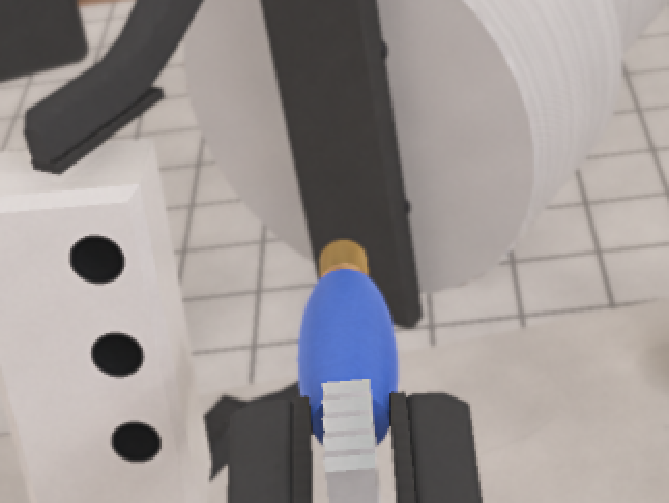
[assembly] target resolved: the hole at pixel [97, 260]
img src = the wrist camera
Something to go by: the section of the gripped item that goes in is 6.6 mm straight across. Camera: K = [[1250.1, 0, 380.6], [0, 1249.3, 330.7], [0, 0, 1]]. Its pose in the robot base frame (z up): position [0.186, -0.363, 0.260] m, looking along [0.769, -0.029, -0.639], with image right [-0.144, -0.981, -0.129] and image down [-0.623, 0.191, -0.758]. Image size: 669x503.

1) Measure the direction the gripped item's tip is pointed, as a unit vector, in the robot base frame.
[0.99, -0.08, -0.13]
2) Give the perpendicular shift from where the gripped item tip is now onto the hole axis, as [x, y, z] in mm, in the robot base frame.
[3.5, 34.3, 5.2]
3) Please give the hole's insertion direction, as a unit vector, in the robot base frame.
[0.98, -0.07, -0.16]
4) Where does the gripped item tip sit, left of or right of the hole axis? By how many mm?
right, 34.4 mm
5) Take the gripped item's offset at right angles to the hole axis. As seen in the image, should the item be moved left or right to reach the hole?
Left
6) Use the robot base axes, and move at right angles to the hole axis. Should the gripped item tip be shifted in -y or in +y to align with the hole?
+y
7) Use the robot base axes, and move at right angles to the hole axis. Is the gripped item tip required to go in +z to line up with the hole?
yes
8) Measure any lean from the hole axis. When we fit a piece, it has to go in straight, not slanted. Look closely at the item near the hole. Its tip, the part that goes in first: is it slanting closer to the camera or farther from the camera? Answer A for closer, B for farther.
A
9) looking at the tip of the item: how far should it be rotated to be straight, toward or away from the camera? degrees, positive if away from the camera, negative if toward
+2°
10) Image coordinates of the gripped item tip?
(343, 259)
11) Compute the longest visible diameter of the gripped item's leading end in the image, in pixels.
46 px
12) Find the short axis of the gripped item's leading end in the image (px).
40 px
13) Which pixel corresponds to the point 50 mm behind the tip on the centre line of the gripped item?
(353, 480)
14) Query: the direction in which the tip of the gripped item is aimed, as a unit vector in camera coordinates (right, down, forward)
[-0.05, -0.53, 0.85]
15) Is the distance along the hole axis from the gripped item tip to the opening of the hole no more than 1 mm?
yes
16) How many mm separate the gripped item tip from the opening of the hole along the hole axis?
0.6 mm
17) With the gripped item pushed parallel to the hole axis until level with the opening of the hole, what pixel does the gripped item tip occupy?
(343, 257)
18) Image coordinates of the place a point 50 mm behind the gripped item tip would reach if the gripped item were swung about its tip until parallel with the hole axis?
(352, 468)
